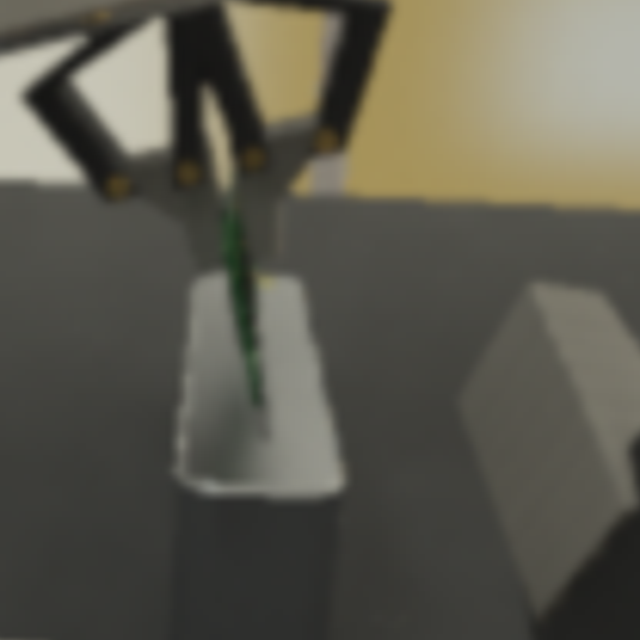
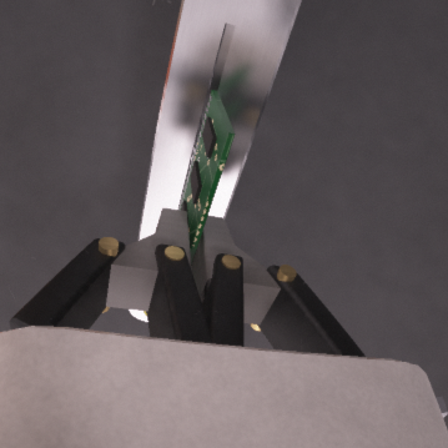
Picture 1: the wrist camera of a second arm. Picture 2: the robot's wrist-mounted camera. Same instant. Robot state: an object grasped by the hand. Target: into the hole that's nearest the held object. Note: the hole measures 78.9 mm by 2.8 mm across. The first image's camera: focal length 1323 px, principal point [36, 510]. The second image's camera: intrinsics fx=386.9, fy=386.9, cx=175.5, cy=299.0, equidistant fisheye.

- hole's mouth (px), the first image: [258, 378]
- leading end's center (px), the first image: [257, 337]
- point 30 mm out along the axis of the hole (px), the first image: [266, 241]
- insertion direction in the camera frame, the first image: [0.00, 0.92, 0.39]
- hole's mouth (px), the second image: [198, 144]
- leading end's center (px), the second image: [183, 198]
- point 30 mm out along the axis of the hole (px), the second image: [177, 196]
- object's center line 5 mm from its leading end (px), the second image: [184, 207]
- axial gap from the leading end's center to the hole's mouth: 4 mm
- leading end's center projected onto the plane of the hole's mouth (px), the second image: [185, 192]
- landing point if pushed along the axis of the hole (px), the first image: [256, 354]
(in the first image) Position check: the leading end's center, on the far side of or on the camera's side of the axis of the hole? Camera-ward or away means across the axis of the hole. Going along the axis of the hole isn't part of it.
far side
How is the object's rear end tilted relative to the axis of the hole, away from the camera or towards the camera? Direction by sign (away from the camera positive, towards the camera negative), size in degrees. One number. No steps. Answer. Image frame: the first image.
-5.9
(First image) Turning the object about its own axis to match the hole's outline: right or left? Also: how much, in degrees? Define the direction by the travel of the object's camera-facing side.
1.3° right
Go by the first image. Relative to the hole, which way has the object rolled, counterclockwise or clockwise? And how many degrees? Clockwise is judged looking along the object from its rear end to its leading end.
1.3° clockwise
